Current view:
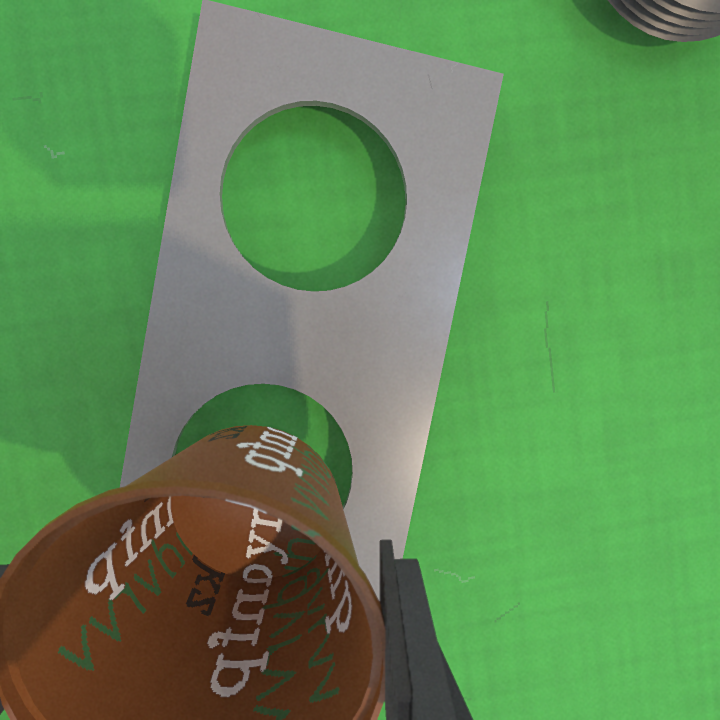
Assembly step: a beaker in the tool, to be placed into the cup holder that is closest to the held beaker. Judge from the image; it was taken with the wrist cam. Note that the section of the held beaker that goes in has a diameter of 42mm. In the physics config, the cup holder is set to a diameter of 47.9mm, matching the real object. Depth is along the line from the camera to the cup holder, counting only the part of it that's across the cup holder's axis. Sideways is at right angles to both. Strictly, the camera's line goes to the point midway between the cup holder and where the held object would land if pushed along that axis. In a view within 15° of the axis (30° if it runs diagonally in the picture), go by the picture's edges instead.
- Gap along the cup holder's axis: 10 mm
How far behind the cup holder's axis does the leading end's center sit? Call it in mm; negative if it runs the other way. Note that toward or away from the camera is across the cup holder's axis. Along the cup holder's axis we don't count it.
5
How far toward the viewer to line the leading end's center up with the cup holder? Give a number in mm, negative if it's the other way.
5
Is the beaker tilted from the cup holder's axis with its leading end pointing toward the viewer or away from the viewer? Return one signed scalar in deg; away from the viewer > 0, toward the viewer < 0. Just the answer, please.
-10
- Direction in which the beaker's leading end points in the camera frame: [-0.01, -0.23, 0.97]
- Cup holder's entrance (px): (262, 473)
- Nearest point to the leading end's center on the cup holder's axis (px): (256, 486)
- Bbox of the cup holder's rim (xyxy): [170, 383, 352, 560]
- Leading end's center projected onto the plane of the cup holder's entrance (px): (260, 491)
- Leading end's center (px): (254, 505)
